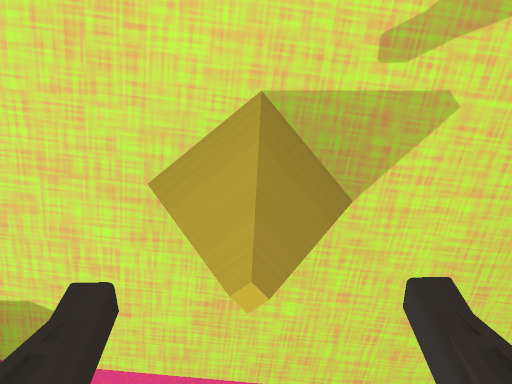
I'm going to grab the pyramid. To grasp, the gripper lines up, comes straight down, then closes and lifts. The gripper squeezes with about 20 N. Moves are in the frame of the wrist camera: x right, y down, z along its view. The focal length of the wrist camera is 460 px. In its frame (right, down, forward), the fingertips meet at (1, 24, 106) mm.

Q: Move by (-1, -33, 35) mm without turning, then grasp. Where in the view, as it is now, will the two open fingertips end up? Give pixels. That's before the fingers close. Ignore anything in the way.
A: (148, 162) and (364, 158)

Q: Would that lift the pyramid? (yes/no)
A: no

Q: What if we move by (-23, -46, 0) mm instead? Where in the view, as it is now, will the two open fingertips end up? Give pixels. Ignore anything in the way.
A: (16, 99) and (302, 94)

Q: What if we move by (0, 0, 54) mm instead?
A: (164, 261) and (353, 258)

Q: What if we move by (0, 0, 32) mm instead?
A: (149, 274) and (369, 270)

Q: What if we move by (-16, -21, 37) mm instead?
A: (102, 202) and (314, 199)

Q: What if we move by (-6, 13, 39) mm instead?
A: (135, 310) and (345, 307)

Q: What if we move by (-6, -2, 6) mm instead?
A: (100, 285) and (372, 280)

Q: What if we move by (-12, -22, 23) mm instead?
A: (100, 201) and (335, 197)
